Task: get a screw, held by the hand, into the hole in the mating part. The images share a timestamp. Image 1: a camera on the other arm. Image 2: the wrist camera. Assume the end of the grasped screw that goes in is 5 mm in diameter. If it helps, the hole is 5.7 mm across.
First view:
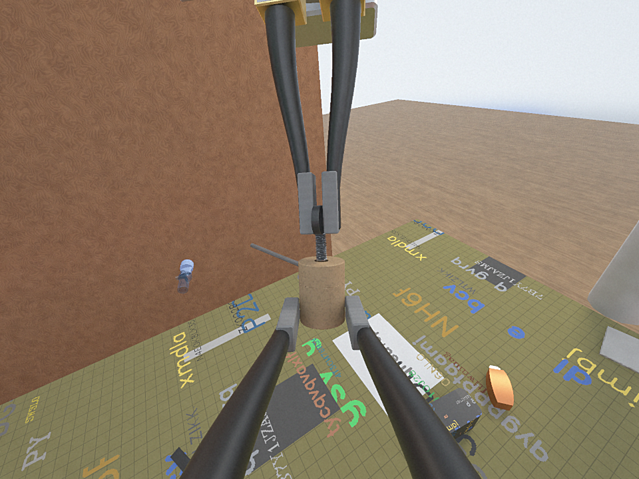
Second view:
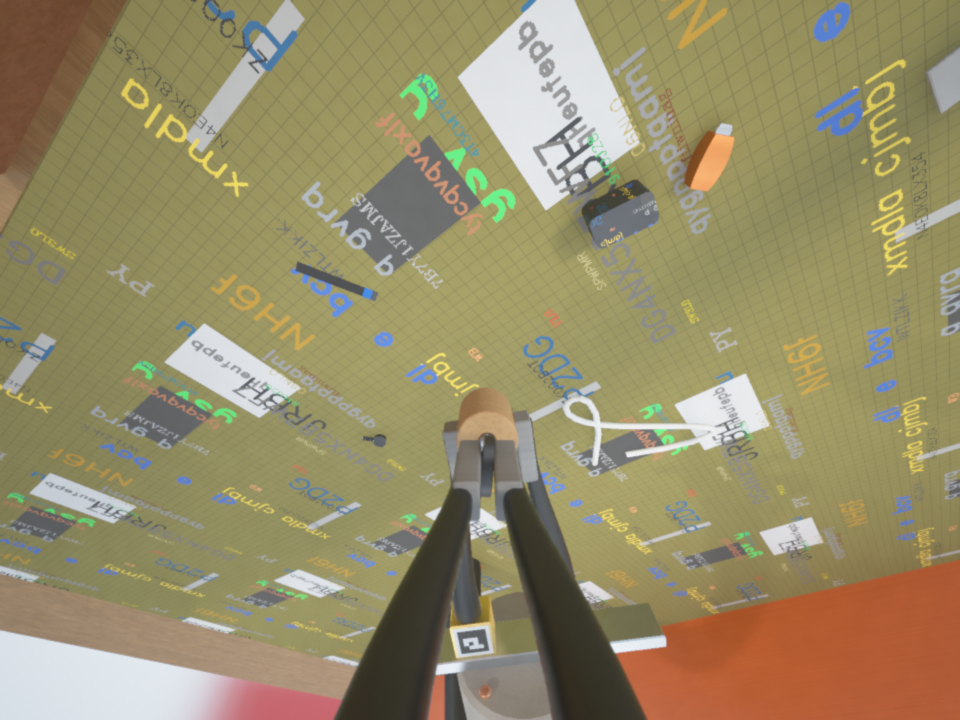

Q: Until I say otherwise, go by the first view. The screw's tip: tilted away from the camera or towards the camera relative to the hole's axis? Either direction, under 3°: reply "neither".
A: neither
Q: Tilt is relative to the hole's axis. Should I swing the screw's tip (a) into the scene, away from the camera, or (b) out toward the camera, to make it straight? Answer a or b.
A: a
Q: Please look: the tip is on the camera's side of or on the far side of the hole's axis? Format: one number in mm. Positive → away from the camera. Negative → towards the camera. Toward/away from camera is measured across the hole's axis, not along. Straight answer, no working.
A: 0.2
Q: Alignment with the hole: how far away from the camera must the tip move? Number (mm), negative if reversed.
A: -0.2
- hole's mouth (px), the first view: (321, 260)
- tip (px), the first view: (321, 259)
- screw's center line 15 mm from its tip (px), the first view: (320, 224)
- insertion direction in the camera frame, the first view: [0.02, 0.99, 0.14]
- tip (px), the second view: (487, 440)
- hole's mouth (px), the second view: (487, 441)
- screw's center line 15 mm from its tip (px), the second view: (487, 462)
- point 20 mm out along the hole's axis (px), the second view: (489, 472)
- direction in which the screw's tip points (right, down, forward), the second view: [0.01, -0.20, 0.98]
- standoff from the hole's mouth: 0.2 mm
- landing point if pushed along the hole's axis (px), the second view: (487, 440)
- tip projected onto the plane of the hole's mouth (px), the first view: (321, 260)
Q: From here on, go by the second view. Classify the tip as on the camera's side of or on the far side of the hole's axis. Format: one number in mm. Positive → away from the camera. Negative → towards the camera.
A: -0.2
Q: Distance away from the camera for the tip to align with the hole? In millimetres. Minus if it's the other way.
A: 0.2
